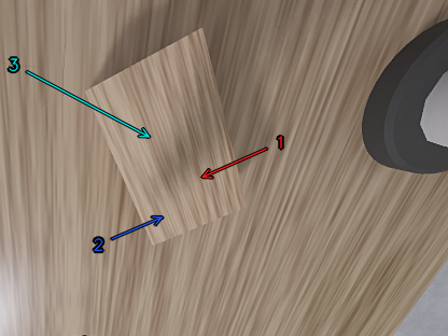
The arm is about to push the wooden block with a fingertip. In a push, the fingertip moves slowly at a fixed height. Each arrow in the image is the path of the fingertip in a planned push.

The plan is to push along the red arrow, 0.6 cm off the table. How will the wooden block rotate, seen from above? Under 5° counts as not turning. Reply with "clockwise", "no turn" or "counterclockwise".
clockwise
